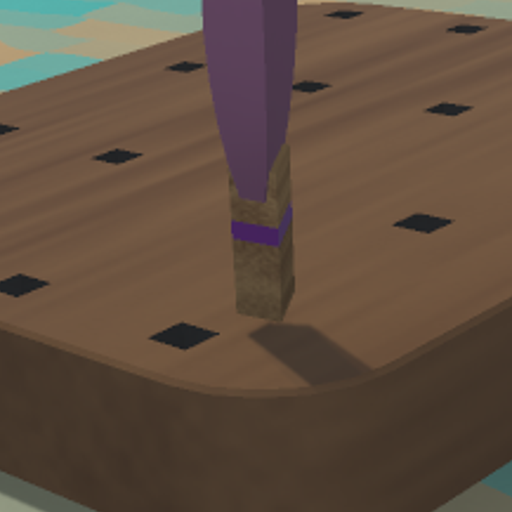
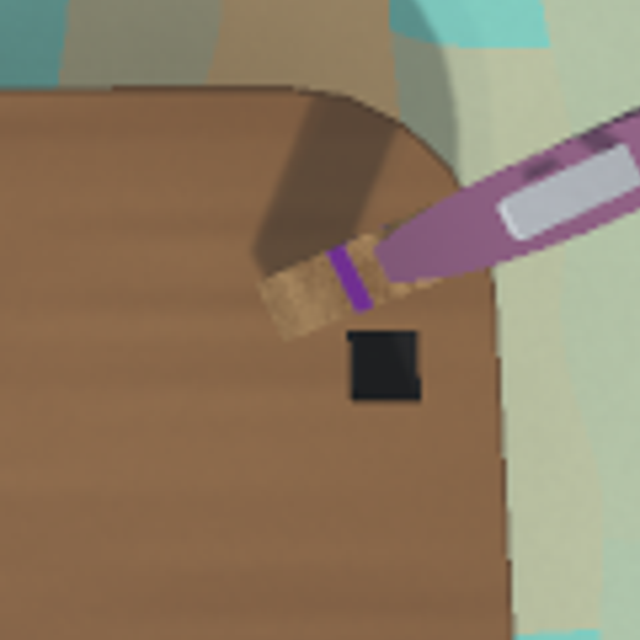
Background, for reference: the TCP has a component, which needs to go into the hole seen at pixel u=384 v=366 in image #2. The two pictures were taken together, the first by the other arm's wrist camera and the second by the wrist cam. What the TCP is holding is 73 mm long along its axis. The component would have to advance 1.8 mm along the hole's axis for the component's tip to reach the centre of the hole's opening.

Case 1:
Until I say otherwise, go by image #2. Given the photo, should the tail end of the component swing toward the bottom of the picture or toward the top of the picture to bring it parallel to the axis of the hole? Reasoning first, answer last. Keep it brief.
Tip at (292, 302)
30 mm back along its center line: (589, 178)
If it were straight, that would be at (456, 319)
The difference has a component of 158.9 px toward the top of the picture
At about 19.3 px/mm, that's 158.9 / 19.3 = 8.2 mm
Its tail end leans asin(8.2 / 30) = 16° that way, so its tip points toward the bottom of the picture
Answer: down

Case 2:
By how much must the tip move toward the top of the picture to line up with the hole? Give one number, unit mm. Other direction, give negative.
-3.1

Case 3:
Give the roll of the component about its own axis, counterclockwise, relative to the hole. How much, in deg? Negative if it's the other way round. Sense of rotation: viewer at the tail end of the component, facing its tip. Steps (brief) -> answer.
Across its tip, its midline runs from (277, 272) to (307, 331)
Matched to the hole, that would run from (287, 270) to (296, 333)
So it's rolled about 22° counterclockwise
Answer: 22

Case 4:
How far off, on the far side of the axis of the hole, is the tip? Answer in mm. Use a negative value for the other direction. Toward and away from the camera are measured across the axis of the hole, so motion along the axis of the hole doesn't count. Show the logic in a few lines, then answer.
Image #2: tip at (292, 302), hole at (384, 366)
Image #1: tip at (266, 303), hole at (183, 335)
Let g be the gap along the axis, d the offset away from image #2's camera, and s the offset downward in image #2
s ≈ -3.1 mm
In image #2 it looks -5.7 mm out along the axis: 0.3 g + 0.95 d + 0.02 s = -5.7
In image #1 it looks 2.3 mm out along the axis: 0.92 g - 0.24 d + 0.3 s = 2.3
Solving: g = 1.8 mm, d = -6.5 mm
Answer: -6.5

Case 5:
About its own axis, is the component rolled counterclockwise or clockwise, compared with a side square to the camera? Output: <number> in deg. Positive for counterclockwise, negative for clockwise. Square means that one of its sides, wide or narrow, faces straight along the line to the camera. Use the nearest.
2

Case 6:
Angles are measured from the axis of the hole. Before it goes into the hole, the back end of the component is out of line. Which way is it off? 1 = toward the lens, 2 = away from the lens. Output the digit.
2
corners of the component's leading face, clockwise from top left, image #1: (250, 284), (294, 292), (282, 323), (236, 314)
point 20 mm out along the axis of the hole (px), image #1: (167, 104)
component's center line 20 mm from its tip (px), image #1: (256, 111)
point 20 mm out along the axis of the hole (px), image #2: (496, 384)
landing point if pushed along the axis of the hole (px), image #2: (283, 301)
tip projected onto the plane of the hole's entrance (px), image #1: (267, 324)
